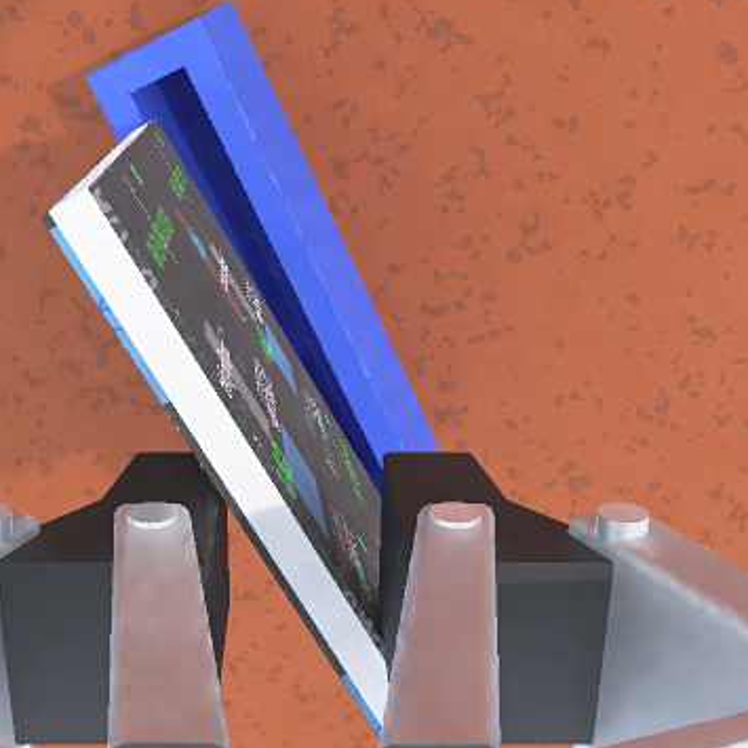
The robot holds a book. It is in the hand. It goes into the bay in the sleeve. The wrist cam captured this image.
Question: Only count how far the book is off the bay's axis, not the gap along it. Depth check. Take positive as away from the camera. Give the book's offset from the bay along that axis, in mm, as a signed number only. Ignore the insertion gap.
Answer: +4.0
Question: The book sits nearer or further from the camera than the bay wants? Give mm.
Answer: Further, 4.0 mm.
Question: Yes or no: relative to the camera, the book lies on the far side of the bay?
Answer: Yes
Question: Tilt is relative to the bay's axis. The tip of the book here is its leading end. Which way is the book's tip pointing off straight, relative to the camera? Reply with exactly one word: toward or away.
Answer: away
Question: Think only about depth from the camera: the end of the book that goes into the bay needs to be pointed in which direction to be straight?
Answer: Toward the camera
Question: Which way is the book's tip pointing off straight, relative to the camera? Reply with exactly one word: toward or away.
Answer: away
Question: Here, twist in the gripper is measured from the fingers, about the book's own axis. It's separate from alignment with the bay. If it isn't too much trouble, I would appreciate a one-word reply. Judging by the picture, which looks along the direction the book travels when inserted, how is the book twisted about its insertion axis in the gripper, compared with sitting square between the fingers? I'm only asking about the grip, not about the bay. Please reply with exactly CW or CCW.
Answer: CCW
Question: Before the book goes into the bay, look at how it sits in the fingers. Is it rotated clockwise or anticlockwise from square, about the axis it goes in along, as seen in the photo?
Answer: It's rotated anticlockwise from square.
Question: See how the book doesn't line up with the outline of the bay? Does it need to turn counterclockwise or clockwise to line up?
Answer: clockwise
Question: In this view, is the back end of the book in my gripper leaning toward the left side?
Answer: No
